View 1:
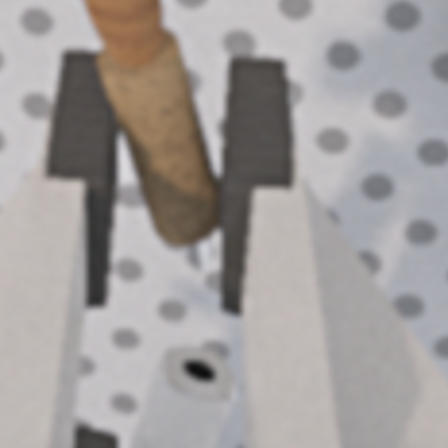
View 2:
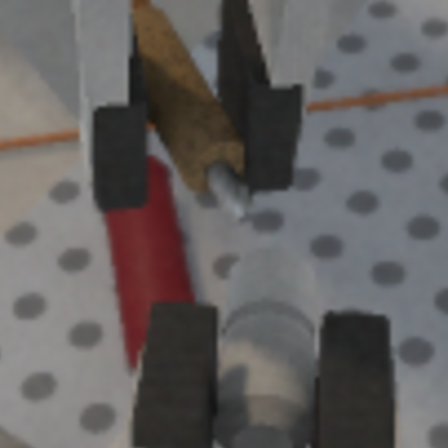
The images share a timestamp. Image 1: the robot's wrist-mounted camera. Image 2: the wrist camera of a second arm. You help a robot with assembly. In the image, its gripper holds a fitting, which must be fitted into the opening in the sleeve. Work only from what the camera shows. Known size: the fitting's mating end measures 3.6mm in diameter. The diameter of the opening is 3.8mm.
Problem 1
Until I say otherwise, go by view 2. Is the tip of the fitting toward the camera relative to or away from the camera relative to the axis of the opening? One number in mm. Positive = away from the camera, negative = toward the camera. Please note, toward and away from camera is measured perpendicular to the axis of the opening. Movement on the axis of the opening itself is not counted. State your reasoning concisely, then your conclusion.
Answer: View 2: tip at x=246, y=217, opening at x=272, y=280
View 1: tip at x=203, y=265, opening at x=199, y=370
Let g be the gap along the axis, d the offset away from view 2's camera, and s the offset to the right in view 2
s ≈ -3.4 mm
In view 2 it looks 6.9 mm out along the axis: 0.63 g - 0.78 d - 0.01 s = 6.9
In view 1 it looks 10.6 mm out along the axis: 0.82 g + 0.55 d + 0.16 s = 10.6
Solving: g = 12.6 mm, d = 1.4 mm
Answer: 1.4
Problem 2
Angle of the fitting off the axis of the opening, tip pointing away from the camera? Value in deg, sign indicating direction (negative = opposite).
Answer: 16
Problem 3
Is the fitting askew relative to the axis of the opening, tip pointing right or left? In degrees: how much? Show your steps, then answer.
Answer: Tip at x=246, y=217
30 mm back along its center line: x=142, y=41
If it were straight, that would be at x=258, y=80
The difference has a component of 114.9 px left
At about 7.86 px/mm, that's 114.9 / 7.86 = 14.6 mm
Its tail end leans asin(14.6 / 30) = 29° that way, so its tip points right
Answer: 29° right
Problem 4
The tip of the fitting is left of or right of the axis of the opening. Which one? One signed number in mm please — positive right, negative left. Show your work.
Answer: Tip at x=246, y=217, opening at x=272, y=280
Gap along the axis ≈ 12.7 mm
Pushed straight in, it lands at x=239, y=289
Its miss has a component of 31.8 px left
Scale that way ≈ 9.46 px/mm
Offset = 31.8 / 9.46 = 3.4 mm
Answer: -3.4
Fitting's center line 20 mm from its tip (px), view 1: x=164, y=136
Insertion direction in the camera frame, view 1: [-0.29, 0.91, 0.30]
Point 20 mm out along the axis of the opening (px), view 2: x=278, y=172
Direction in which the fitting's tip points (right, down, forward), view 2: [0.44, 0.72, -0.54]
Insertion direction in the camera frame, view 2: [-0.04, 0.58, -0.81]
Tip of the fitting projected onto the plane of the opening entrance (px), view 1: x=170, y=356
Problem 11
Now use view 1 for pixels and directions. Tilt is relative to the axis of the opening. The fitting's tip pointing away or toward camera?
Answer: away
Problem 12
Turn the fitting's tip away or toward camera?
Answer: toward
